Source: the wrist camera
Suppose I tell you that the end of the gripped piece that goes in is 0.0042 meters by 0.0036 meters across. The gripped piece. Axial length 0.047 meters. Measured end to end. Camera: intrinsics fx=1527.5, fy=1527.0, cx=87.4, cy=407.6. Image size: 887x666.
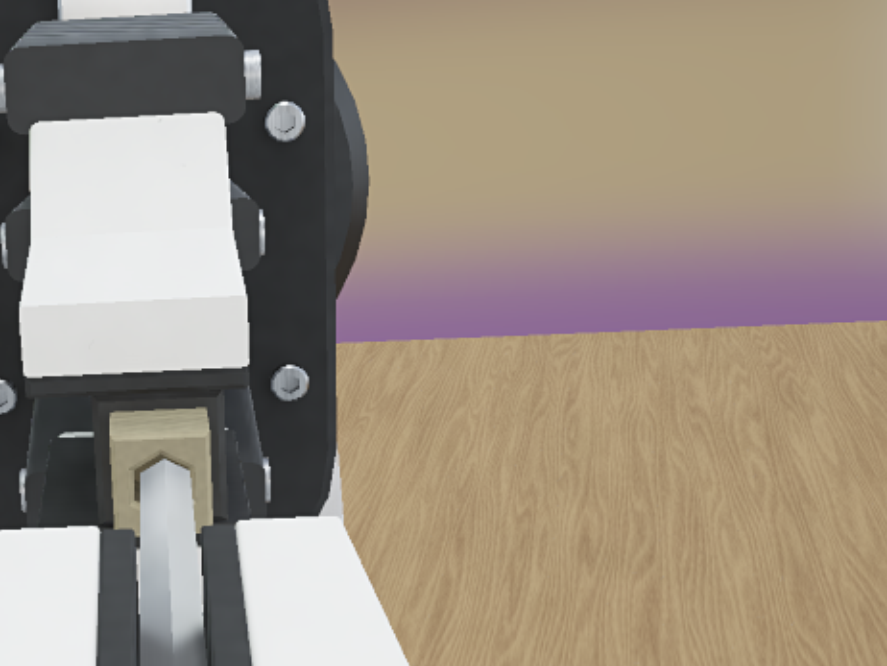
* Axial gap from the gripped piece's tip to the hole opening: 7.2 mm
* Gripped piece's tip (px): (165, 484)
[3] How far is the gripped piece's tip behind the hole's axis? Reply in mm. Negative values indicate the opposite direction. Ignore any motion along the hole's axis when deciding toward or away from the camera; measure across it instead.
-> -2.9
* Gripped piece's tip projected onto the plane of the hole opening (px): (163, 451)
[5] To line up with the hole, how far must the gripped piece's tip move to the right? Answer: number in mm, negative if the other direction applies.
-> -0.3
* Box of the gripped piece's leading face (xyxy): [140, 459, 190, 509]
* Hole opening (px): (161, 486)
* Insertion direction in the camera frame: [0.03, -0.31, 0.95]
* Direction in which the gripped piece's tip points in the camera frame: [0.03, -0.31, 0.95]
